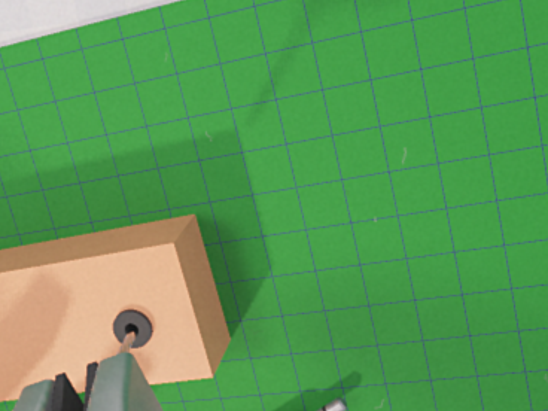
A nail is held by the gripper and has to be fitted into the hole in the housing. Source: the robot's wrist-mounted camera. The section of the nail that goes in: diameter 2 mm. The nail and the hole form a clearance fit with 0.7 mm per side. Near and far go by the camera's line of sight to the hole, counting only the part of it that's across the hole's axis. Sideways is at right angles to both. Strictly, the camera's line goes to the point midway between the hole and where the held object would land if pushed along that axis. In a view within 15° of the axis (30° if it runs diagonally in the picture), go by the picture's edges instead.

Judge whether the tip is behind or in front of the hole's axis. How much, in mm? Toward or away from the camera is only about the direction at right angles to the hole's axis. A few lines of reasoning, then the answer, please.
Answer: Tip at (133, 332), hole at (131, 330)
Gap along the axis ≈ 12.6 mm
Pushed straight in, it lands at (150, 307)
Its miss has a component of 29.8 px toward the viewer
Scale that way ≈ 3.77 px/mm
Offset = 29.8 / 3.77 = 7.9 mm
So: 7.9 mm in front
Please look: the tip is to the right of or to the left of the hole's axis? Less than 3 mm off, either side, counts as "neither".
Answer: neither
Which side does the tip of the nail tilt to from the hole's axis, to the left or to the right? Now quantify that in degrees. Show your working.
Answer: Tip at (133, 332)
10 mm back along its center line: (122, 352)
If it were straight, that would be at (118, 354)
The difference has a component of 2.5 px to the right
At about 4.95 px/mm, that's 2.5 / 4.95 = 0.5 mm
Its rear end leans asin(0.5 / 10) = 3° that way, so its tip points to the left
So: 3° left
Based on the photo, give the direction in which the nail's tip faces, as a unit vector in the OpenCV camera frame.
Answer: [0.21, -0.31, 0.93]
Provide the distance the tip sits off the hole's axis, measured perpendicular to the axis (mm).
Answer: 7.9
